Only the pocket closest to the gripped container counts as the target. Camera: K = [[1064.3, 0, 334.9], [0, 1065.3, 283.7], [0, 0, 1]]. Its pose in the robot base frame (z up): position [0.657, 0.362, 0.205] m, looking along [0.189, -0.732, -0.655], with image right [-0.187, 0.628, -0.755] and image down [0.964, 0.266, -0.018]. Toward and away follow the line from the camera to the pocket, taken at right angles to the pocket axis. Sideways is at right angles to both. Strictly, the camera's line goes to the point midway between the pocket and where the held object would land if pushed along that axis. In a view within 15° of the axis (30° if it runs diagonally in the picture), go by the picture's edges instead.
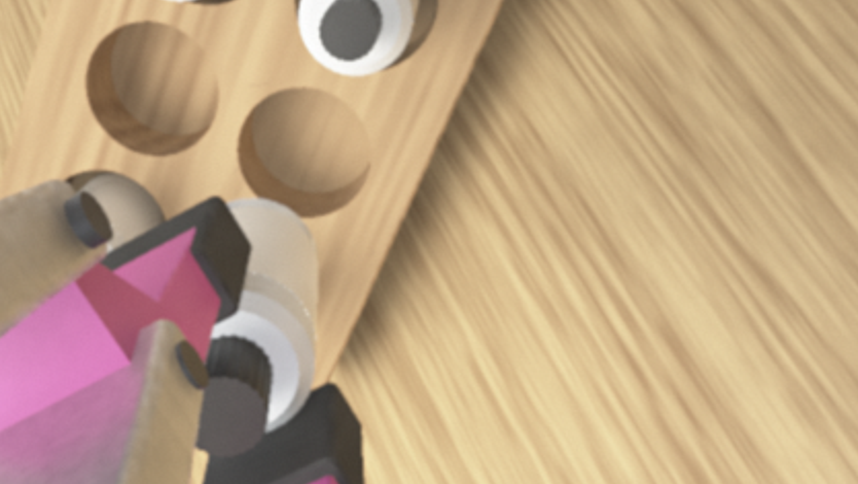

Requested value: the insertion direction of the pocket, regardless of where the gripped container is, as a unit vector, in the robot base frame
[-0.22, -0.70, -0.67]

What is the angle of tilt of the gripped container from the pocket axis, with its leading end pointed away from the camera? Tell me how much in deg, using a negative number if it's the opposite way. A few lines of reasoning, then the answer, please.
If it were straight, the gripped container would be seen about 24° from end-on
It's seen about 20° from end-on
Its tail end leans 24 - 20 = 4° towards the camera, so its leading end points away from the camera
Answer: 4

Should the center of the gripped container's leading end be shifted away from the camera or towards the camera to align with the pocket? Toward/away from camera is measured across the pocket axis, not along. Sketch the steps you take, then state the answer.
Leading end at (254, 256), pocket at (303, 154)
Gap along the axis ≈ 63.0 mm
Pushed straight in, it lands at (305, 150)
Its miss has a component of 4.0 px towards the camera
Scale that way ≈ 4.35 px/mm
Offset = 4.0 / 4.35 = 0.9 mm
Answer: away

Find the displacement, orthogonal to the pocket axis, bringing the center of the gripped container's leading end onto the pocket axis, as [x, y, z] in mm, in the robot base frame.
[0.9, -0.3, 0.1]

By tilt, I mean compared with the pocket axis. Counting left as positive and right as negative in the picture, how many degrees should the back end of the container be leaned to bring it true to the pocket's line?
5°

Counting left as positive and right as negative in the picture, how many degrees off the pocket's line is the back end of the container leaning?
-5°

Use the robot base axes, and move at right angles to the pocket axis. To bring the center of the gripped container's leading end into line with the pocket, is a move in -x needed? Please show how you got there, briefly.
Move right ≈ 0.0 mm, along [0.27, 0.62, -0.74]
Move away from the camera ≈ 0.9 mm, along [0.94, -0.35, 0.05]
x: 0.0 × 0.27 + 0.9 × 0.94 = 0.8 mm
Answer: no

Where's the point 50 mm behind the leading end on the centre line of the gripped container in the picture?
(227, 395)

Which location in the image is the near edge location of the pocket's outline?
(332, 94)

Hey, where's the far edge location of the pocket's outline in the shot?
(276, 210)

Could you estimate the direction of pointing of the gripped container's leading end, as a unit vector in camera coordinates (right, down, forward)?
[0.00, -0.36, 0.93]

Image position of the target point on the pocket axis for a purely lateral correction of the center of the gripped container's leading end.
(252, 260)
